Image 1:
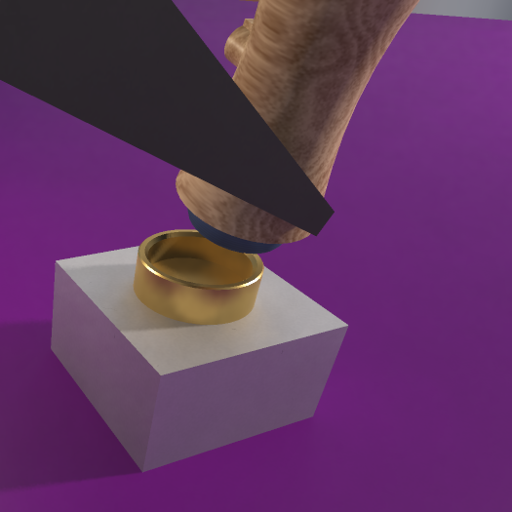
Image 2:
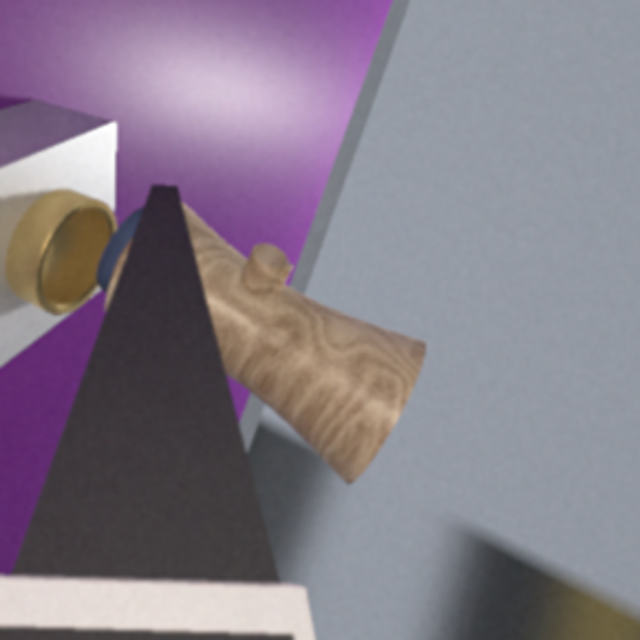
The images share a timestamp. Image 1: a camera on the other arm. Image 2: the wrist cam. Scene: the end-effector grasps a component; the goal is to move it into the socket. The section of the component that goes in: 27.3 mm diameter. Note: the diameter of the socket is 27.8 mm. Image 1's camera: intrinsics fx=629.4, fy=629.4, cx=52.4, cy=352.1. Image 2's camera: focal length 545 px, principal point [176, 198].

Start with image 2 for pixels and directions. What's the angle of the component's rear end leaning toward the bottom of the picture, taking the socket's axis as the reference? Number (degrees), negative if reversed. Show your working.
Tip at [126, 246]
50 mm back along its center line: [283, 346]
If it were straight, that would be at [294, 315]
The difference has a component of 32.4 px toward the bottom of the picture
At about 4.12 px/mm, that's 32.4 / 4.12 = 7.9 mm
Its rear end leans asin(7.9 / 50) = 9° that way, so its tip points toward the top of the picture
Final answer: +9

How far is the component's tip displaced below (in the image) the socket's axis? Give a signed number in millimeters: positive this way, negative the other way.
-7.8

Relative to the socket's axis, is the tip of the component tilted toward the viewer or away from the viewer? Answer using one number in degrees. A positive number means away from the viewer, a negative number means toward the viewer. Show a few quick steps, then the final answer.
If it were straight, the component would be seen about 61° from end-on
It's seen about 69° from end-on
Its rear end leans 69 - 61 = 8° away from the viewer, so its tip points toward the viewer
Final answer: -8

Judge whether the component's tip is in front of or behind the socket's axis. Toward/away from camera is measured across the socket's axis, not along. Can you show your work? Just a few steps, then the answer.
Image 2: tip at [126, 246], socket at [80, 258]
Image 1: tip at [235, 222], socket at [200, 256]
Let g be the gap along the axis, d the offset away from image 2's camera, and s the offset downward in image 2
s ≈ -7.8 mm
In image 2 it looks 10.2 mm out along the axis: 0.84 g + 0.55 d + 0.02 s = 10.2
In image 1 it looks 7.2 mm across the axis (right is positive): 1.0 d + 0.01 s = 7.2
Solving: g = 7.6 mm, d = 7.3 mm
Final answer: Behind
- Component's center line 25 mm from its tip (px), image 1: [273, 137]
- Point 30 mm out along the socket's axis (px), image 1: [223, 144]
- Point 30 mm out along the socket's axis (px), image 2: [173, 299]
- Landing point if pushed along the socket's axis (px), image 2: [105, 238]
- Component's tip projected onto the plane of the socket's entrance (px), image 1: [229, 248]
